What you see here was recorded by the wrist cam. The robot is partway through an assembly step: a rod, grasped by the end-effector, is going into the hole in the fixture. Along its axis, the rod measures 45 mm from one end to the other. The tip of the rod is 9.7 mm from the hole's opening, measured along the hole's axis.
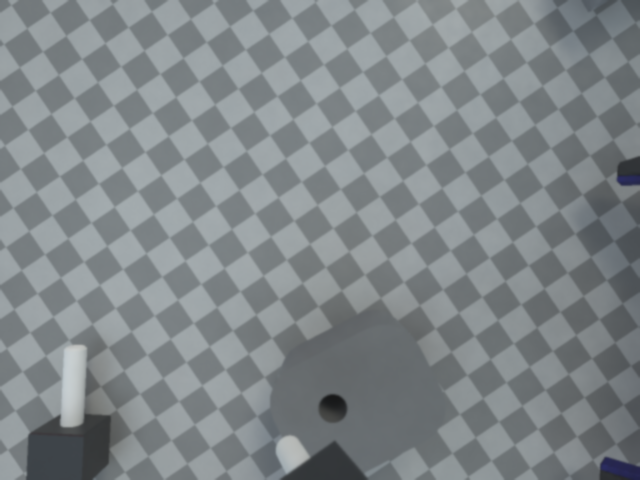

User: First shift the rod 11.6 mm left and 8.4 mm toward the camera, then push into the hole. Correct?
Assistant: No. That move goes the wrong way. Swing the rod's rear end 19.4° left and 2.6° away from the camera, pivoting on its tip. Move the rod 11.6 mm right and 8.4 mm toward the camera. Then slide it straight in.
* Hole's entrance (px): [332, 408]
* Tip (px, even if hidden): [287, 447]
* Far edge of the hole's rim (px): [331, 423]
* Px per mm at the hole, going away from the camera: 3.4
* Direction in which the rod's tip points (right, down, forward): [-0.34, 0.01, 0.94]
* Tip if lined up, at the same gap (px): [333, 421]
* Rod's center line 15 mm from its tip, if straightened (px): [281, 475]
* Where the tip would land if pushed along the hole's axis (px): [290, 432]
